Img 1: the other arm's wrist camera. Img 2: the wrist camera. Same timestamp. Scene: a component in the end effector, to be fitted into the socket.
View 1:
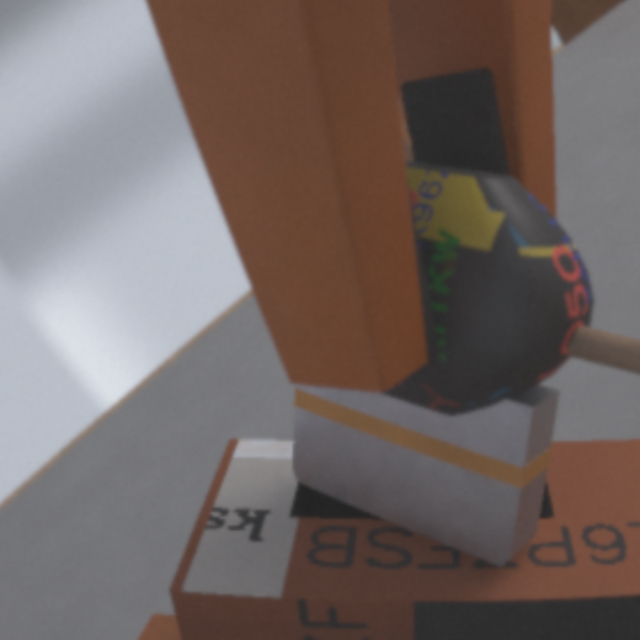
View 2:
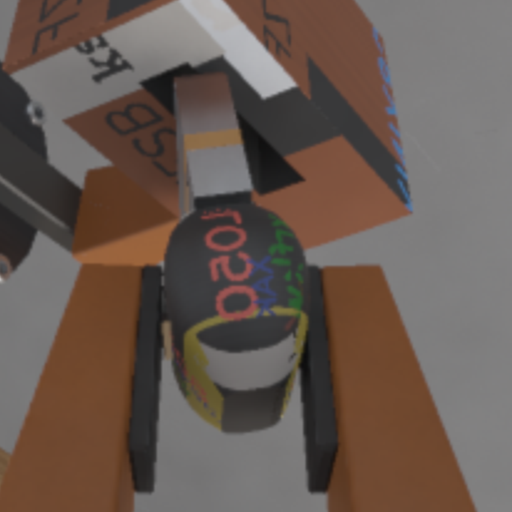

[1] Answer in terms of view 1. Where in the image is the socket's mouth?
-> (422,500)

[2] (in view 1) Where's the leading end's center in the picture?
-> (407,512)

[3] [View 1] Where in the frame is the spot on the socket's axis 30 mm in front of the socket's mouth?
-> (419,219)

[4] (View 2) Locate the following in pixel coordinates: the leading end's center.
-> (199,142)

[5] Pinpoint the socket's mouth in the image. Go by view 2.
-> (227,135)

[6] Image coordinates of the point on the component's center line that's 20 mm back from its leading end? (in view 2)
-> (228,290)

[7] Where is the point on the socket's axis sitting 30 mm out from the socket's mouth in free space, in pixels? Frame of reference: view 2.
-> (227,371)

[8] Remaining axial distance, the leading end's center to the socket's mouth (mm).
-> 0.7 mm

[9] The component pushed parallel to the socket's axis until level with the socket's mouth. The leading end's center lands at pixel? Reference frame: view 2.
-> (199,137)

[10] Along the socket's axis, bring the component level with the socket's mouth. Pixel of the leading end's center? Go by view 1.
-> (407,517)

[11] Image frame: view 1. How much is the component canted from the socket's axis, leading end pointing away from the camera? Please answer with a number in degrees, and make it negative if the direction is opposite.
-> -8

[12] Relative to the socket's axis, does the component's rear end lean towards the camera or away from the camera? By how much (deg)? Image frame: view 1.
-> 8° away

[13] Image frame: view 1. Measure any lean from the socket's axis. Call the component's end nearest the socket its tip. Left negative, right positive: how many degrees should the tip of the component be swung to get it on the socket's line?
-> 6°

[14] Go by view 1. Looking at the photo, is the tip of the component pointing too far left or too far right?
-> It's pointing too far left.

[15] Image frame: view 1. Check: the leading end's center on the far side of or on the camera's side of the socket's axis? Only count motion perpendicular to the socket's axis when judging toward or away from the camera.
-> camera's side

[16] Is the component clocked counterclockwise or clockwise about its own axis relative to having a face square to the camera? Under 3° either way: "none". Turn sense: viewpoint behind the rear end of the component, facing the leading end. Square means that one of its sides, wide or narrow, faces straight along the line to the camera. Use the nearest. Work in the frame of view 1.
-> clockwise

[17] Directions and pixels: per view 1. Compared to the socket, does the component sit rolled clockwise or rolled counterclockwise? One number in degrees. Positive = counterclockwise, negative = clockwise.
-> -33

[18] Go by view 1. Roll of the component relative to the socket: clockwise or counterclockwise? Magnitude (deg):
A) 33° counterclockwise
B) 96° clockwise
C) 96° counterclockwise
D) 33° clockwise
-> D

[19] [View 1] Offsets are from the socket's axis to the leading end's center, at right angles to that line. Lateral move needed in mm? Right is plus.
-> 1.5 mm

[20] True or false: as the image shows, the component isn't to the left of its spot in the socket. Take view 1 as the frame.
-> False

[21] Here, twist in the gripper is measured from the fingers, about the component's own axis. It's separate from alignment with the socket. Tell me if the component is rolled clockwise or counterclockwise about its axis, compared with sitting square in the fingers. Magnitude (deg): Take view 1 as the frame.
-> 0°
